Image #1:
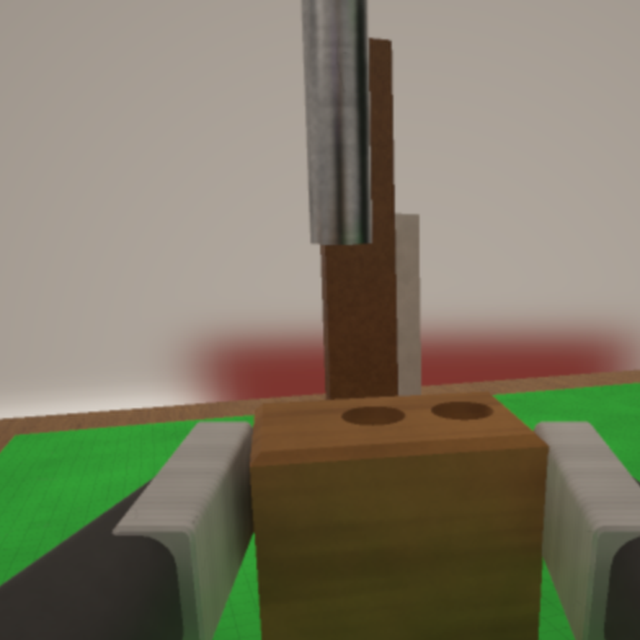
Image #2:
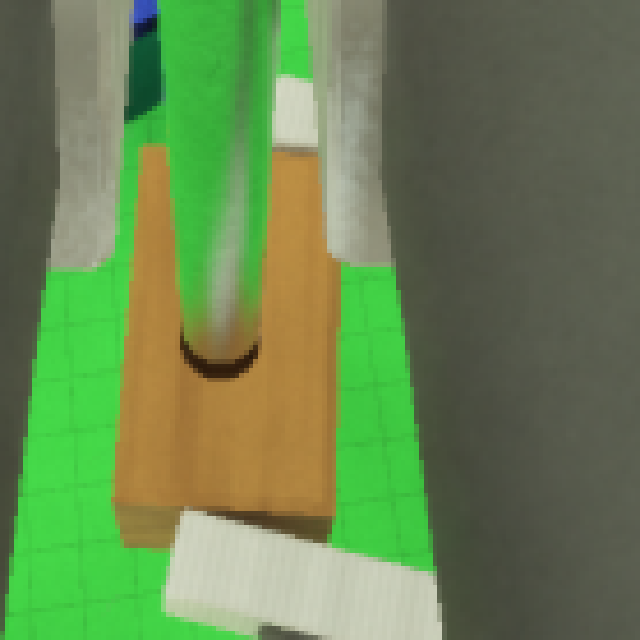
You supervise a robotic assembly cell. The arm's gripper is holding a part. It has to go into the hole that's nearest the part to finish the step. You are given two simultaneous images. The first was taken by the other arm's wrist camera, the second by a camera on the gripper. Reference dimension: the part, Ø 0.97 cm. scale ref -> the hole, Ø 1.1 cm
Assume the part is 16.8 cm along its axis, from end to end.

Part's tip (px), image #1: [340, 242]
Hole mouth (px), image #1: [373, 415]
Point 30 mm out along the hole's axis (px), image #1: [370, 235]
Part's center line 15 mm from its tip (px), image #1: [338, 141]
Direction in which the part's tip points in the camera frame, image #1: [0.01, 0.96, 0.26]
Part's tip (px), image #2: [221, 319]
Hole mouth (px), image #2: [220, 336]
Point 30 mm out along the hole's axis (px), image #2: [220, 274]
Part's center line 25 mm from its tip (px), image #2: [220, 260]
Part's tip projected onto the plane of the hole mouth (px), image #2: [221, 375]
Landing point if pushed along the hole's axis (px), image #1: [345, 417]
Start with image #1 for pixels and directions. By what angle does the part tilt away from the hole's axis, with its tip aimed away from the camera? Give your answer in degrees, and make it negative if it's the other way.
0
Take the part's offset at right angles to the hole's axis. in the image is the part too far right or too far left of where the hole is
too far left
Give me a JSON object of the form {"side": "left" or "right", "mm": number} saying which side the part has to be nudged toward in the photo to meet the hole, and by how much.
{"side": "right", "mm": 4.7}
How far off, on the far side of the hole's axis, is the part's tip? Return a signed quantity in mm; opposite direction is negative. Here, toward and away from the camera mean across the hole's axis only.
-1.0
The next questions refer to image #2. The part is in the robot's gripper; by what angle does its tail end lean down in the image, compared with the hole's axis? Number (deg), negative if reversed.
0
